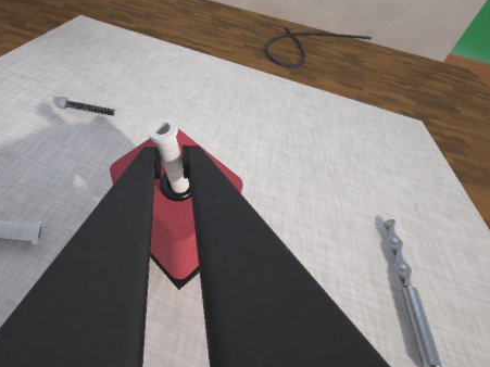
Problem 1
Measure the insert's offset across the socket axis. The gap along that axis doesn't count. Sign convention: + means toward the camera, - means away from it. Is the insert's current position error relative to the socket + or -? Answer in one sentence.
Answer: The error is +.

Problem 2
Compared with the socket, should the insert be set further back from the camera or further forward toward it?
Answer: Further back

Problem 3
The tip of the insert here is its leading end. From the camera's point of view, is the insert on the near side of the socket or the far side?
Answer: The near side.

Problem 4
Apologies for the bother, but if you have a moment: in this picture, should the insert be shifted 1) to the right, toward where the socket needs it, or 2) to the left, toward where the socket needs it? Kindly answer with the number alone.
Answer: 2

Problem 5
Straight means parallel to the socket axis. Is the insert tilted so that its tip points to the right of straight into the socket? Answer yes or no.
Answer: yes
